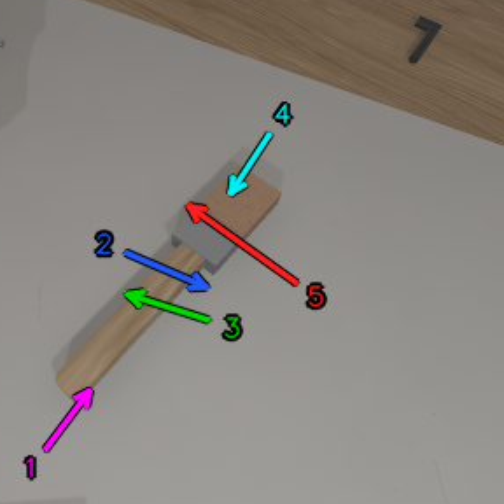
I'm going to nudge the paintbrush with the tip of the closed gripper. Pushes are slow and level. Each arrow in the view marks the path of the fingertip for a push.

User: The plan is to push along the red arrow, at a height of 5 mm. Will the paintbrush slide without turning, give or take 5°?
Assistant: No.
